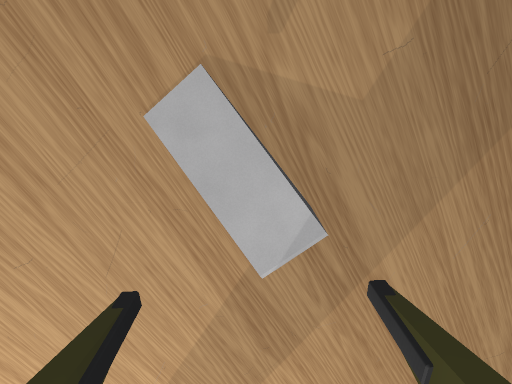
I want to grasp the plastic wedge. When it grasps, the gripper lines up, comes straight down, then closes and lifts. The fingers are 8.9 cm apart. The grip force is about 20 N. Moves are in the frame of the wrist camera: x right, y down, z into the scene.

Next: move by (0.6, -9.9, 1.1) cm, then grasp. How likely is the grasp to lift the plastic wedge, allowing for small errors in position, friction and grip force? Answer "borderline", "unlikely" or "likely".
unlikely

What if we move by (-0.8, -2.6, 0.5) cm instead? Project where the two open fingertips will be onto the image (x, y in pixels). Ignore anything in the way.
(126, 230) and (342, 221)

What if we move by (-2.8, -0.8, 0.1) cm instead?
(69, 276) and (295, 266)

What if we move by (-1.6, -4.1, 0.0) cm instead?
(99, 193) and (326, 185)

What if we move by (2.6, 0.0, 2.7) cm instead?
(218, 275) and (395, 267)
